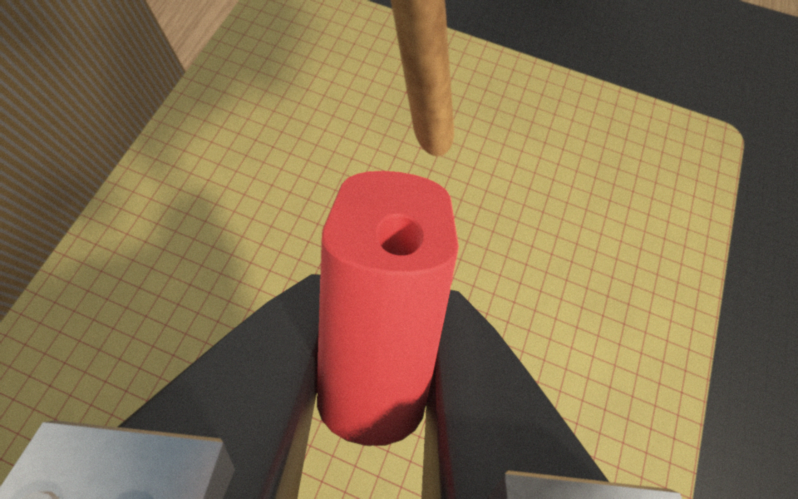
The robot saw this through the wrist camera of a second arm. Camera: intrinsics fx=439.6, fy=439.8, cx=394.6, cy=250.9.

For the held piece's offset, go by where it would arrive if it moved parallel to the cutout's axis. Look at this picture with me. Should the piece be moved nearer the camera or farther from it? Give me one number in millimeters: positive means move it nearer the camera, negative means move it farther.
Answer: +0.8 mm

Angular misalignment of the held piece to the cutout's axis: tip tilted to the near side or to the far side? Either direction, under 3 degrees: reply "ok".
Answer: Far side

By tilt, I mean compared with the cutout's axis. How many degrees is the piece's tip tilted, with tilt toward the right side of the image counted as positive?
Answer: 12.5°

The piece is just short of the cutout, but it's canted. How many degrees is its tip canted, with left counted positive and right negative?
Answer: -12.5°

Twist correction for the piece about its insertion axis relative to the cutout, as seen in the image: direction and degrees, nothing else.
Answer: clockwise 8.2°

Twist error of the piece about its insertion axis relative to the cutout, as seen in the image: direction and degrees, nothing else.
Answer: counterclockwise 8.2°

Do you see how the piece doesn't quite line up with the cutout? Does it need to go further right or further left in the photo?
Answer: It needs to go further left.

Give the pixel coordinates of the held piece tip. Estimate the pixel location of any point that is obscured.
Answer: (433, 124)

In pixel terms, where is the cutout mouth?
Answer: (400, 233)

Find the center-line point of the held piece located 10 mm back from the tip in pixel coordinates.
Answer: (422, 44)

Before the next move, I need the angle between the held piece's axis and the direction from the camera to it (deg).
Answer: 47.5

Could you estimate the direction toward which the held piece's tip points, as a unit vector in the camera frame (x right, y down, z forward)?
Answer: [0.17, 0.52, 0.84]

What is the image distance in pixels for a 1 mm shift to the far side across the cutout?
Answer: 3.6

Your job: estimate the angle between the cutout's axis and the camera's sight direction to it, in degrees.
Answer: 62.6

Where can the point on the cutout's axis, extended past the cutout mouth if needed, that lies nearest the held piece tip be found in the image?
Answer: (414, 124)

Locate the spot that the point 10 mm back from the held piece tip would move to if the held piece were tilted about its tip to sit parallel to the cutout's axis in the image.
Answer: (447, 26)

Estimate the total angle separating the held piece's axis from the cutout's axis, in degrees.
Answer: 32.4
